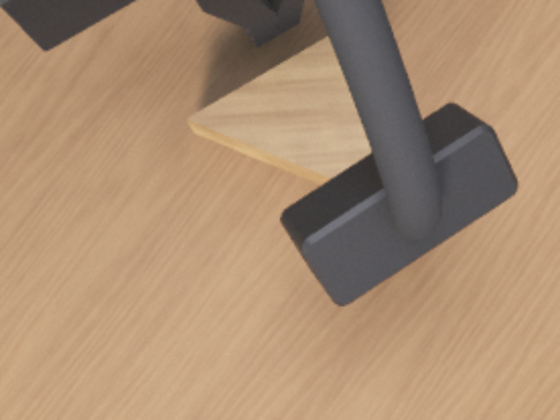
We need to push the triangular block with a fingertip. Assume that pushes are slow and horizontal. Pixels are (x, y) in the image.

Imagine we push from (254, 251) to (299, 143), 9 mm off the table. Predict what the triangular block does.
It slides along with almost no turn.
